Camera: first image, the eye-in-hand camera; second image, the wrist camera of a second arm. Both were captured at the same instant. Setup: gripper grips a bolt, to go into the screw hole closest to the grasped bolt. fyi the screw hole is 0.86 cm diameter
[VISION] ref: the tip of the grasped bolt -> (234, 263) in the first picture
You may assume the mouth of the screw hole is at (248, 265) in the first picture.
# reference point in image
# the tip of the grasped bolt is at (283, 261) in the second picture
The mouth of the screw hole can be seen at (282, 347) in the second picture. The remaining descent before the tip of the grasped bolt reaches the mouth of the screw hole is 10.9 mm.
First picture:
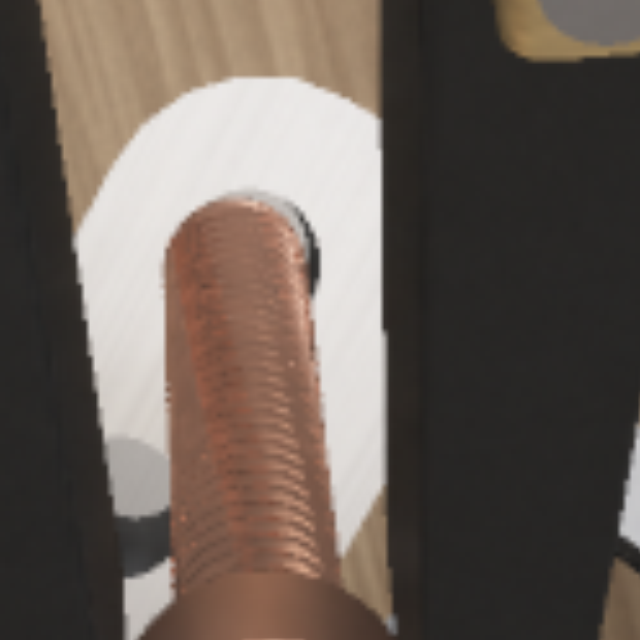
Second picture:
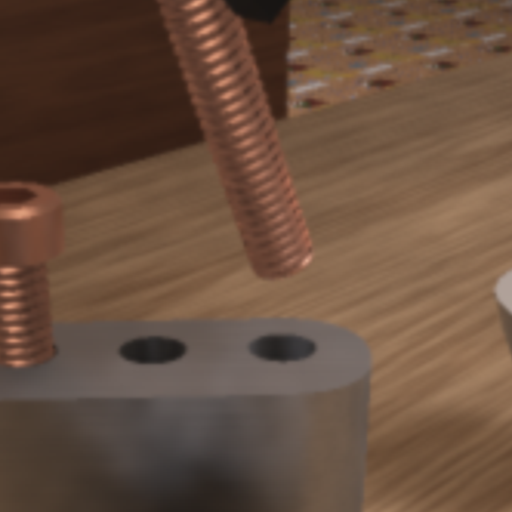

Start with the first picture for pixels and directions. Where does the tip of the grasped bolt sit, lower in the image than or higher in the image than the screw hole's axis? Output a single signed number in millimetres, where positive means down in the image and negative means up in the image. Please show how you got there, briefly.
Tip at (234, 263), screw hole at (248, 265)
Gap along the axis ≈ 10.9 mm
Pushed straight in, it lands at (234, 257)
Its miss has a component of 8.0 px up in the image
Scale that way ≈ 17.75 px/mm
Offset = 8.0 / 17.75 = 0.5 mm
Answer: -0.5

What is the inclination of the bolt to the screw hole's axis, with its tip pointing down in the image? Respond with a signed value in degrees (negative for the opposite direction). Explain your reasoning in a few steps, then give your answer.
Tip at (234, 263)
30 mm back along its center line: (253, 530)
If it were straight, that would be at (234, 285)
The difference has a component of 248.8 px down in the image
At about 22.46 px/mm, that's 248.8 / 22.46 = 11.1 mm
Its tail end leans asin(11.1 / 30) = 22° that way, so its tip points up in the image
Answer: -22

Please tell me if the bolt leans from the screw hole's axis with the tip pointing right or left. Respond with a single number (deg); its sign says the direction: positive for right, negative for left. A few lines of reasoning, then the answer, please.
Tip at (234, 263)
30 mm back along its center line: (253, 530)
If it were straight, that would be at (234, 285)
The difference has a component of 19.9 px right
At about 21.75 px/mm, that's 19.9 / 21.75 = 0.9 mm
Its tail end leans asin(0.9 / 30) = 2° that way, so its tip points left
Answer: -2
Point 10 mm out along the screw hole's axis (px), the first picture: (249, 271)
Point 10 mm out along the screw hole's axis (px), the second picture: (284, 271)
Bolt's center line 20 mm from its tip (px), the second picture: (234, 114)
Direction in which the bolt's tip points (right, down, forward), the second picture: [0.31, 0.68, 0.66]
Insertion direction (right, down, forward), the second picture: [0.01, 0.86, 0.52]
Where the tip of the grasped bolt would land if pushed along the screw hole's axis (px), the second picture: (281, 344)

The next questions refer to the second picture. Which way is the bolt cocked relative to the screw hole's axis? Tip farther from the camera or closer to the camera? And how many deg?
14° farther

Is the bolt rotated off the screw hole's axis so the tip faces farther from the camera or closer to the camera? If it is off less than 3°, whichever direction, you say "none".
Farther

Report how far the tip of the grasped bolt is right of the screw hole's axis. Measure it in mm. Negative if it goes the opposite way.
-0.1
